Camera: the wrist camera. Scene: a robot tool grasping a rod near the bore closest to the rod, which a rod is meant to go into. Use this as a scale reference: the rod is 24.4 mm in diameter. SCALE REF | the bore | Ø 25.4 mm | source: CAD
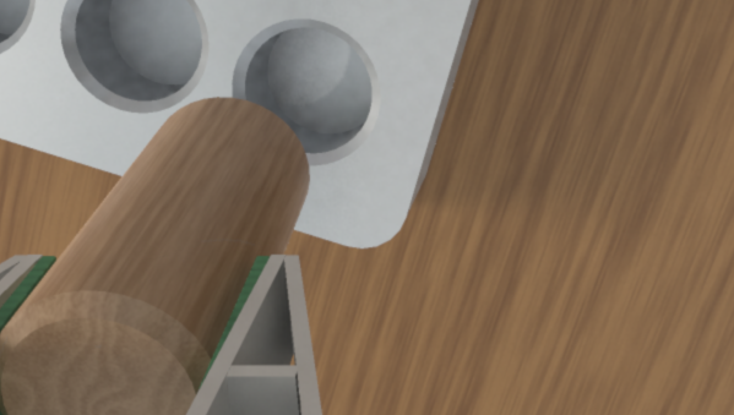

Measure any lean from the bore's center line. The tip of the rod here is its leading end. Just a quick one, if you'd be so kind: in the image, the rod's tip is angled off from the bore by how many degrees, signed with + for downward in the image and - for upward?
-8°

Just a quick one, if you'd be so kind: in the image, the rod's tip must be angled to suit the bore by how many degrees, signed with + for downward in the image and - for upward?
+8°

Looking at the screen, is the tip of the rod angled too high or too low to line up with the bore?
Too high

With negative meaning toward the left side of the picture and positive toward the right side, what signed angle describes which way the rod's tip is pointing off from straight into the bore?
-3°

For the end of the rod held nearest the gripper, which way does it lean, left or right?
right

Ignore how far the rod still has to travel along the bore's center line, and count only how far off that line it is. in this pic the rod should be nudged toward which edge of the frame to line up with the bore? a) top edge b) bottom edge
a

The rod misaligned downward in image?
Yes
